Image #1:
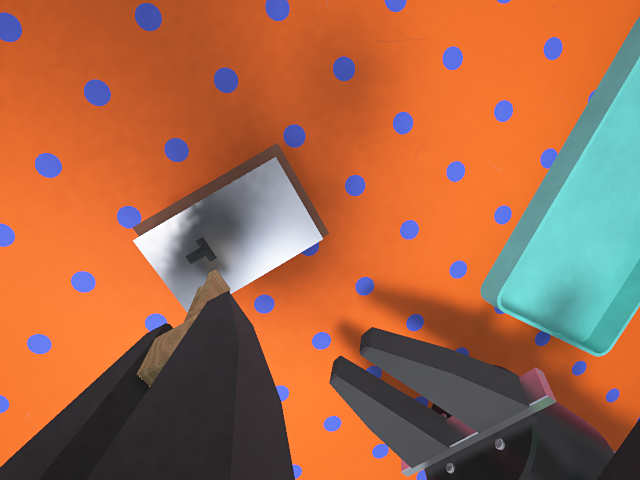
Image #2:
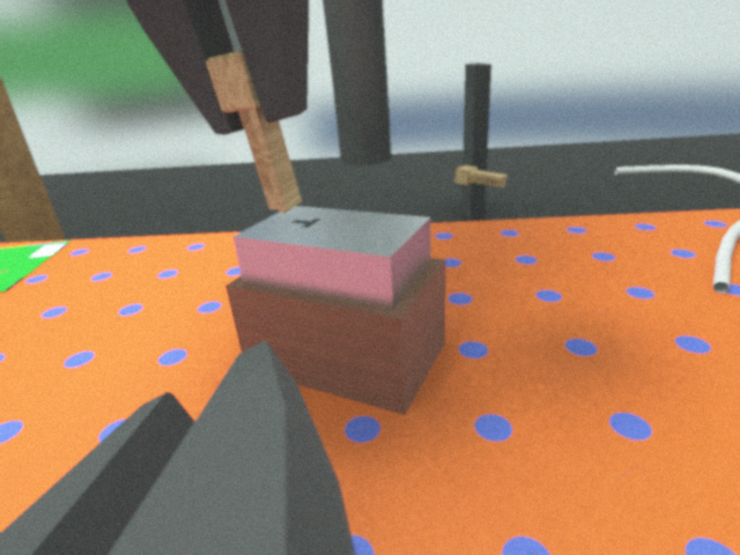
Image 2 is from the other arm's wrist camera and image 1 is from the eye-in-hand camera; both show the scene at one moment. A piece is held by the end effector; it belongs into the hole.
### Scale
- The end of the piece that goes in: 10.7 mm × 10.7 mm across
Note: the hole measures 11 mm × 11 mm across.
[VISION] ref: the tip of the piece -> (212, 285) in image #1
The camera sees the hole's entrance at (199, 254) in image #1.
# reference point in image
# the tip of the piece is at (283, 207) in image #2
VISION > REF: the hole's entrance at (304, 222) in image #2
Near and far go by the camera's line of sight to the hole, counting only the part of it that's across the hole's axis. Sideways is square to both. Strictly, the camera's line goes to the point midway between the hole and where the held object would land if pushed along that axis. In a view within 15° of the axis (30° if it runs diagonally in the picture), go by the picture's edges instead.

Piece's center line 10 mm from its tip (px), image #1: (208, 297)
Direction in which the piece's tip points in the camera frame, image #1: [-0.12, -0.34, 0.93]
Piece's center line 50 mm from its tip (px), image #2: (241, 69)
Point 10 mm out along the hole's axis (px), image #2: (300, 199)
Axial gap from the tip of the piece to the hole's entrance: 10.5 mm
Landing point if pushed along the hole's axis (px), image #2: (287, 232)
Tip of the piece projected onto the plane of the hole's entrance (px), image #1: (215, 277)

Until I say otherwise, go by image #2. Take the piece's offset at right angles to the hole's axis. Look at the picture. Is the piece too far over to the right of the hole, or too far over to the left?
left

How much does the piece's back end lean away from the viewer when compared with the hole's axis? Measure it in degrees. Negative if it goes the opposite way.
-1.0

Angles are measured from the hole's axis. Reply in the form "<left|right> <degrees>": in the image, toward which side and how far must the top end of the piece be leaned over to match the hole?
right 7.4

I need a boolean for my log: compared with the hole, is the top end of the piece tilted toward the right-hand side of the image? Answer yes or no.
no

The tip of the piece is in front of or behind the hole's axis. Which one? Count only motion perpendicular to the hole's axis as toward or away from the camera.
In front
